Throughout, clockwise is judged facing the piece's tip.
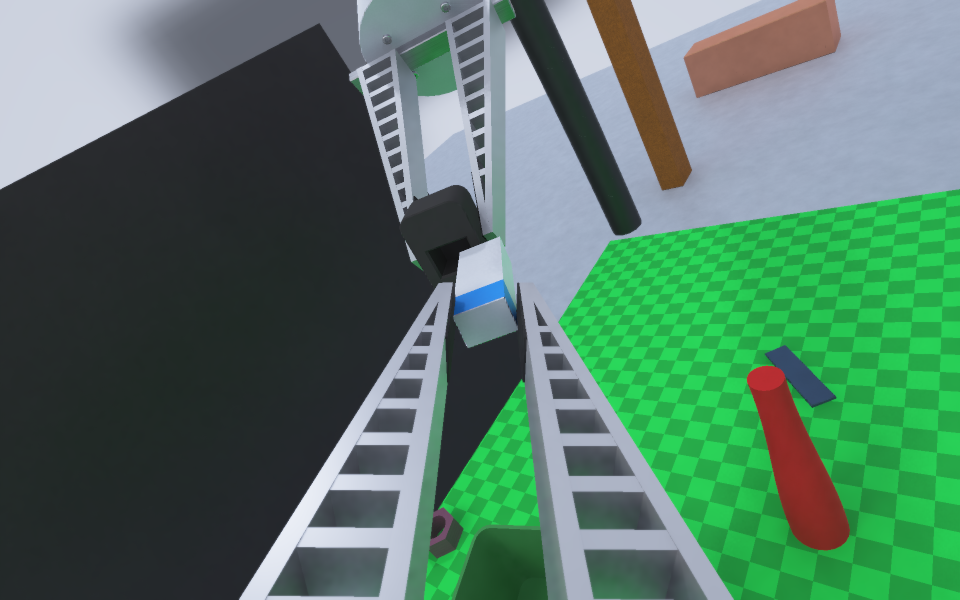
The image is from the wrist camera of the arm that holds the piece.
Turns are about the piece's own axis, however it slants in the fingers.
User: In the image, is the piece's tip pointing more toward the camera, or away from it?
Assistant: Away

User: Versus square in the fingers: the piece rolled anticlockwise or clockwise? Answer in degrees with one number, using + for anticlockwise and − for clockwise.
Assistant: -23

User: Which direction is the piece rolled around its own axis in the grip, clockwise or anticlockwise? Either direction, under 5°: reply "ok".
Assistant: Clockwise
